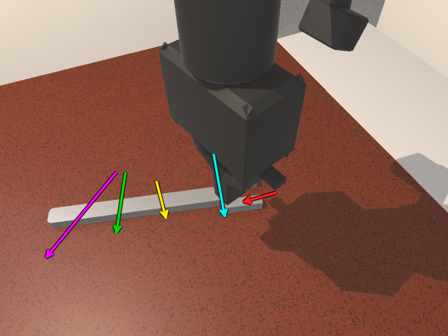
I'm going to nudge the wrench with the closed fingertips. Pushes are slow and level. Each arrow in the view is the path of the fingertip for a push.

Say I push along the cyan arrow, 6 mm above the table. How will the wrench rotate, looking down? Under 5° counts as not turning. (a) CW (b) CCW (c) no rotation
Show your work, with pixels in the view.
The push goes from (213, 154) to (224, 215).
In the view, it goes mostly down.
The center of mass is at (166, 203).
The push's line passes right of the center of mass.
Pushing down, right of the center of mass, turns it clockwise.
Answer: a
